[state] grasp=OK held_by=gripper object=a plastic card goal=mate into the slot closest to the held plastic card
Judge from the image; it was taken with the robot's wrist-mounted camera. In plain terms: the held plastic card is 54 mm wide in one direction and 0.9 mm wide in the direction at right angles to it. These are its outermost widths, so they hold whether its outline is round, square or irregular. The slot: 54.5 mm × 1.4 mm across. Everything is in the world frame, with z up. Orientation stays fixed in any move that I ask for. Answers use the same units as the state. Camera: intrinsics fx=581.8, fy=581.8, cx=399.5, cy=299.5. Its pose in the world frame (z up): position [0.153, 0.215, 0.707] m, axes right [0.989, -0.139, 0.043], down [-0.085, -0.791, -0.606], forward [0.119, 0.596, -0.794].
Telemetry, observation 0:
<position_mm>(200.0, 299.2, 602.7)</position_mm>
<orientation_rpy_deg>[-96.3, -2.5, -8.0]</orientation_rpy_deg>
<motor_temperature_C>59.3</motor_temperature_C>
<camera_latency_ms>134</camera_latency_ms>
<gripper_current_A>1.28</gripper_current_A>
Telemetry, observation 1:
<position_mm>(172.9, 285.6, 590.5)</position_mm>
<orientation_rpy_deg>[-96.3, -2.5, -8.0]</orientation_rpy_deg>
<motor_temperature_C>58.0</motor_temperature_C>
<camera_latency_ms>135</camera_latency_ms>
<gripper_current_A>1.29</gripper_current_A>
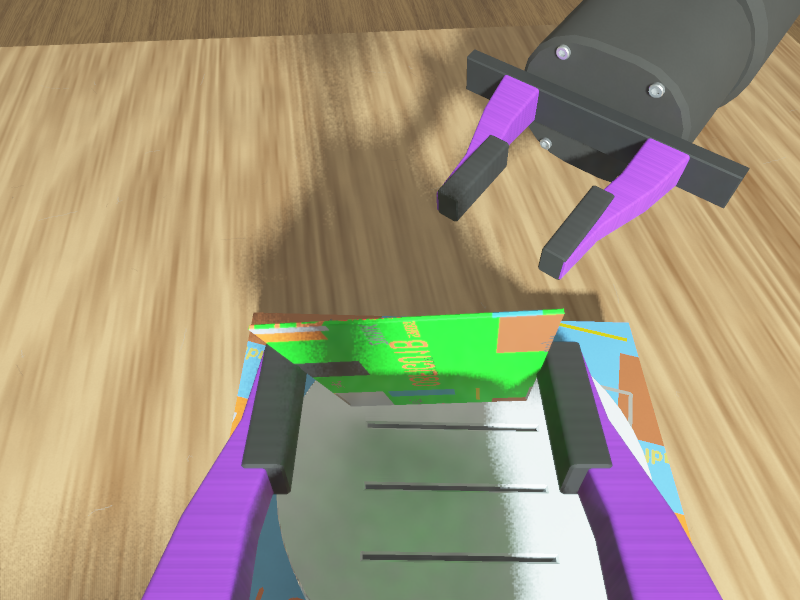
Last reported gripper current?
1.29 A
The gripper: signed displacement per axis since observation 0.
(-27.1, -13.6, -12.2)
